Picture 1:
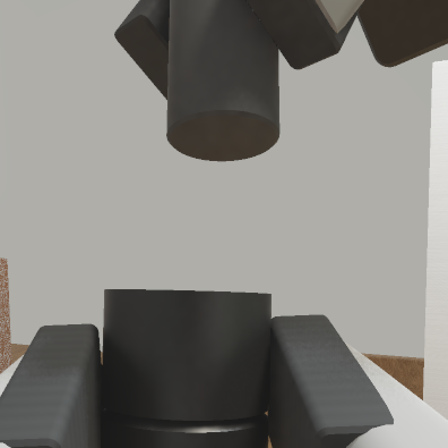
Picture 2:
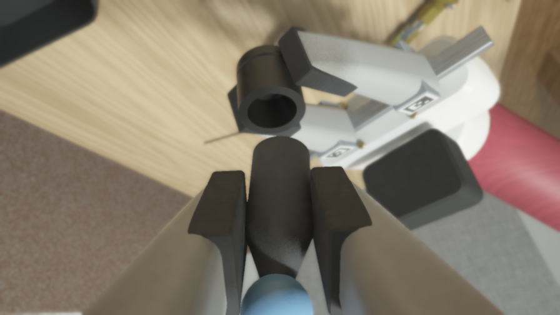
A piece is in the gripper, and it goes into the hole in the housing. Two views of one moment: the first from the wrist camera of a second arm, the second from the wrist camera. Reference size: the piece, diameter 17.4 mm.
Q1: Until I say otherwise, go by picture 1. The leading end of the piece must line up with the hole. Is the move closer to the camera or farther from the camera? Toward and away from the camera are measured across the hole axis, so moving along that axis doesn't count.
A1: closer

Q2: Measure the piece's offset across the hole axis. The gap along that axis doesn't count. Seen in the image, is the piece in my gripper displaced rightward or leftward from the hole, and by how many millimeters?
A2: Rightward, 4.7 mm

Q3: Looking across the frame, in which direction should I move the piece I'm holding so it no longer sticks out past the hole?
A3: To the left.

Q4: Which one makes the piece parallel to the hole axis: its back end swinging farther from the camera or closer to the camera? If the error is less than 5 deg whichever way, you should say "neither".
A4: closer

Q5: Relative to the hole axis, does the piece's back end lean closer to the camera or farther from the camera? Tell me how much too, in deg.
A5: 10 deg farther

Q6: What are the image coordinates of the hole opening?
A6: [187, 291]

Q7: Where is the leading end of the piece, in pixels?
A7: [222, 140]

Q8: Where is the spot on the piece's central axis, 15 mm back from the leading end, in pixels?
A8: [223, 51]

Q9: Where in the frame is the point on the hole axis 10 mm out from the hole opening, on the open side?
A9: [189, 224]

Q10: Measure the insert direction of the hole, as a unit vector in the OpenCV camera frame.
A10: [-0.03, 1.00, -0.03]

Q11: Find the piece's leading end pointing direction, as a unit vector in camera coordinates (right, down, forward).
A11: [-0.02, 0.98, -0.20]

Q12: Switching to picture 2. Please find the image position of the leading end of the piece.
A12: [281, 155]

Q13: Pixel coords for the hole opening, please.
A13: [272, 112]

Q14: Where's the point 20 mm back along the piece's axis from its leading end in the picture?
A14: [279, 211]

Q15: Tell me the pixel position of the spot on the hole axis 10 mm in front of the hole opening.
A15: [275, 133]

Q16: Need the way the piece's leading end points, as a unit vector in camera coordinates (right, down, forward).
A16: [0.02, -0.75, 0.66]

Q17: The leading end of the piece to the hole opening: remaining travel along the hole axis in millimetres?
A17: 23.5 mm

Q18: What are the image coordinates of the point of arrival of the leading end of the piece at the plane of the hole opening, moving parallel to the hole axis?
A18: [273, 100]

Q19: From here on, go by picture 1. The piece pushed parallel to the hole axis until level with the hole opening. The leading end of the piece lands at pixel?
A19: [218, 293]

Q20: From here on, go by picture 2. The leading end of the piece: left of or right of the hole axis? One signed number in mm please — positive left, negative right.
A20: -1.0
